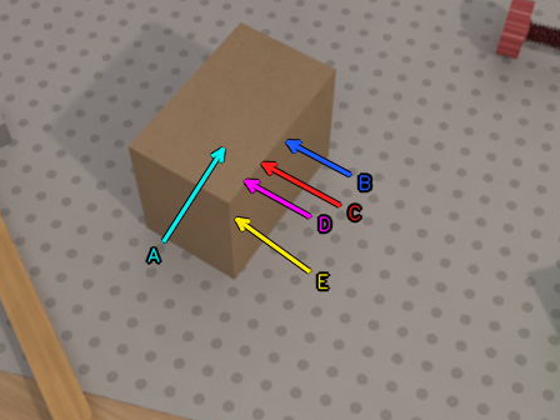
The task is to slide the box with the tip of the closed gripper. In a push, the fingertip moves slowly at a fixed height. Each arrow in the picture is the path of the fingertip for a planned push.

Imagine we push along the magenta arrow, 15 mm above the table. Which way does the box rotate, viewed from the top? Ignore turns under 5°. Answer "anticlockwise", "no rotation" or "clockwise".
no rotation

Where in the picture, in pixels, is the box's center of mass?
(237, 151)

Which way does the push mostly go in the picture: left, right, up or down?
left

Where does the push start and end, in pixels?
From (309, 216) to (246, 181)
